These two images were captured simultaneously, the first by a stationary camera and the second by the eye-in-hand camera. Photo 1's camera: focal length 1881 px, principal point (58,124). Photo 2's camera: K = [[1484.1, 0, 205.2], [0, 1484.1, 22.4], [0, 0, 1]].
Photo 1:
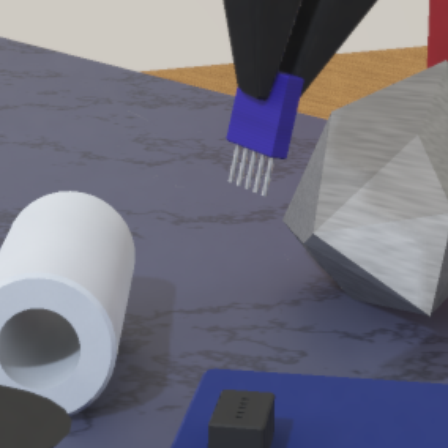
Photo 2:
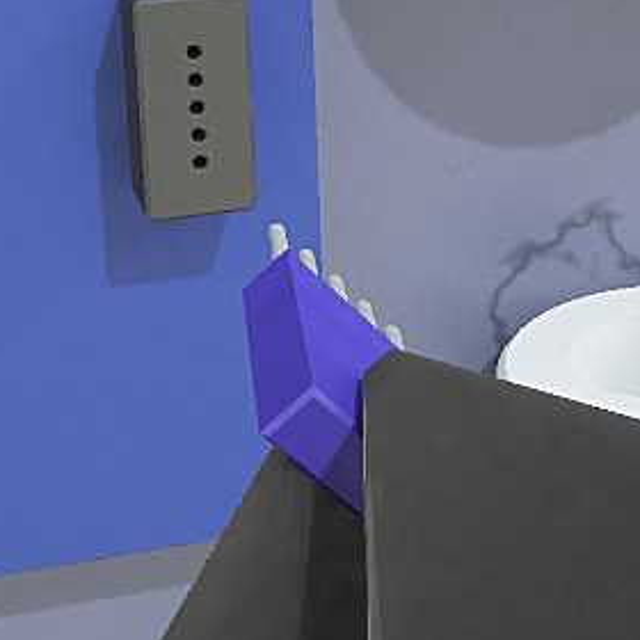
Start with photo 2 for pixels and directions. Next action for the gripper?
Swing the grasped component's tail end 10° to the right and 5° toward the top of the picture, pivoting on its leading end. Turn it 43° clockwise, as seen from its tail end. Then slide it straight in.
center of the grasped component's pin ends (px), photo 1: (247,188)
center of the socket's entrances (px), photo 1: (242,407)
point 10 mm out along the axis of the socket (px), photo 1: (243,355)
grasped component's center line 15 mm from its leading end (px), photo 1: (264,108)
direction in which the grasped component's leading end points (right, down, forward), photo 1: [-0.20, 0.97, 0.14]
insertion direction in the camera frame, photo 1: [0.00, 0.98, 0.18]
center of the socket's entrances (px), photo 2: (197,108)
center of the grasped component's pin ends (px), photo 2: (334,282)
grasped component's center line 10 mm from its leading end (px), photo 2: (354,366)
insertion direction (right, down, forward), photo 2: [-0.21, -0.20, 0.96]
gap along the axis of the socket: 41.5 mm
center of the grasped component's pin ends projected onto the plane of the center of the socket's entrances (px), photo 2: (196,108)
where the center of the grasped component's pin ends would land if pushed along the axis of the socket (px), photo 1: (242,407)
